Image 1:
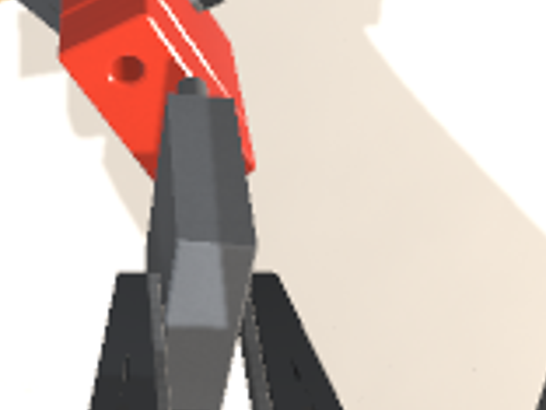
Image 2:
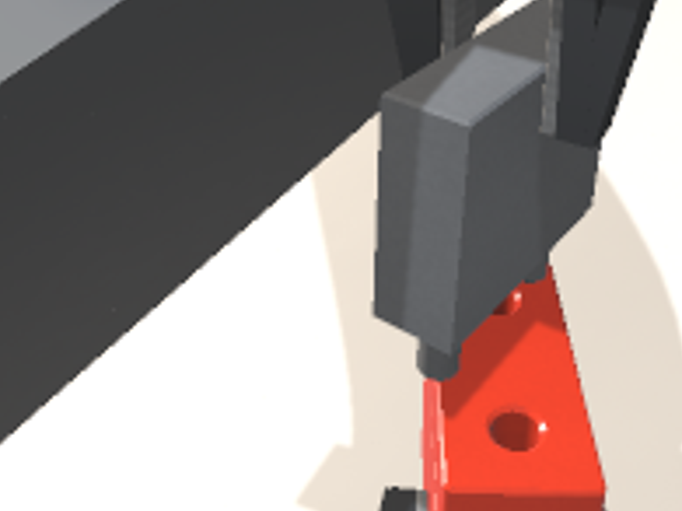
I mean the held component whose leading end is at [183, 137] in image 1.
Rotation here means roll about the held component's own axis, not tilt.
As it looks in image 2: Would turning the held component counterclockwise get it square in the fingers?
Yes
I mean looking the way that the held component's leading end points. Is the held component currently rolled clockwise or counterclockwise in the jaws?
Clockwise
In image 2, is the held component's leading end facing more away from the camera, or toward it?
Away
